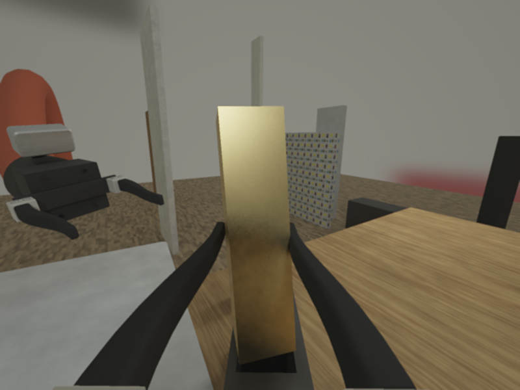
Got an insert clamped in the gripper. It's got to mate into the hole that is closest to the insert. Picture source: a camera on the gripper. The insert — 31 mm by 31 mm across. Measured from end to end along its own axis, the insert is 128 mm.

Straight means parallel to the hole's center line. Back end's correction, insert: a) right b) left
a

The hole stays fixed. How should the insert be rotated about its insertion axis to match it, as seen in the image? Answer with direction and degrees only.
clockwise 13.4 degrees

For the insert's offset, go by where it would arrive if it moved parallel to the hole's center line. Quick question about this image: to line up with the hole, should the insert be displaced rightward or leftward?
It should be displaced rightward.

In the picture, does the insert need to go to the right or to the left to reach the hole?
It needs to go to the right.

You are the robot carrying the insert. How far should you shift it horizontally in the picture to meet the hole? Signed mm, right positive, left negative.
+2.4 mm

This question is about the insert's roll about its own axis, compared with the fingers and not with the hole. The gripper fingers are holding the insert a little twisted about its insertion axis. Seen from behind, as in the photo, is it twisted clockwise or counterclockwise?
Counterclockwise

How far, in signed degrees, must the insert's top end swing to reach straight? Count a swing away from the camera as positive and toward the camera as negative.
-7.5°

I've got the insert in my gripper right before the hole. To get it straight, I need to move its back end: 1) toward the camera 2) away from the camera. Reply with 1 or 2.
1
